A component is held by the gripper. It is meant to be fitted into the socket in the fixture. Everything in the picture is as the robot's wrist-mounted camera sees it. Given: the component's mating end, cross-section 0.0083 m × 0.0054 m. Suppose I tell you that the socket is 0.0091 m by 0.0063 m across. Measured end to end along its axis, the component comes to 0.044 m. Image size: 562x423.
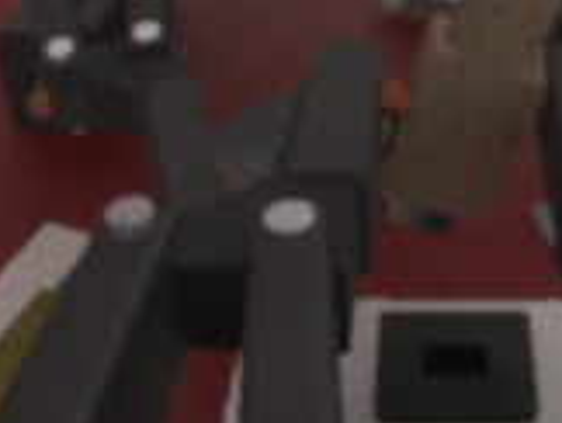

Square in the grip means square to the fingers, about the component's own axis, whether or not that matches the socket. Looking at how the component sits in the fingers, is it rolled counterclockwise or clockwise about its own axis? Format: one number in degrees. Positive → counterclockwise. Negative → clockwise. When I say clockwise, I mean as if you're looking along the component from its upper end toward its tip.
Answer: -3
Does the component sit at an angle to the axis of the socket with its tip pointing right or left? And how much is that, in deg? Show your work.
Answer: Tip at (417, 215)
30 mm back along its center line: (490, 46)
If it were straight, that would be at (416, 24)
The difference has a component of 73.9 px right
At about 8.27 px/mm, that's 73.9 / 8.27 = 8.9 mm
Its upper end leans asin(8.9 / 30) = 17° that way, so its tip points left
Answer: Left, 17 deg
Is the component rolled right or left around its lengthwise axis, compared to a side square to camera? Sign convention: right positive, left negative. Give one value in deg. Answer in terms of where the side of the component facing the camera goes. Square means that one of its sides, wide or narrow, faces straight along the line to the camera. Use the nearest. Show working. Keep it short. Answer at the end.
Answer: Across its tip, its midline runs from (390, 208) to (444, 222)
Square to the camera, that would run from (392, 204) to (443, 226)
So it's rolled about 12° right
Answer: 12
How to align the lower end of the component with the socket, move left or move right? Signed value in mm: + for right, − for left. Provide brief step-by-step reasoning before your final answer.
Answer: Tip at (417, 215), socket at (455, 359)
Gap along the axis ≈ 18.2 mm
Pushed straight in, it lands at (417, 306)
Its miss has a component of 38.5 px left
Scale that way ≈ 6.71 px/mm
Offset = 38.5 / 6.71 = 5.7 mm
Answer: 5.7
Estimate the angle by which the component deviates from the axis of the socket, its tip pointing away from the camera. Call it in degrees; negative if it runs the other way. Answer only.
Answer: 6
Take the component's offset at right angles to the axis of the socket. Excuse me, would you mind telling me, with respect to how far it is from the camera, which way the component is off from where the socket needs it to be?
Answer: Too far from the camera
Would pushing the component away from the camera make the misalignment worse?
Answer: Yes
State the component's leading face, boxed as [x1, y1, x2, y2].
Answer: [389, 195, 445, 235]
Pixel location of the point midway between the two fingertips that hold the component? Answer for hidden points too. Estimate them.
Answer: (461, 89)
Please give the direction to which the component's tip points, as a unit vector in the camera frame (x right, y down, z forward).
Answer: [-0.29, 0.75, 0.60]
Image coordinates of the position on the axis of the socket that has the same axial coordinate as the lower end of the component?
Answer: (459, 268)
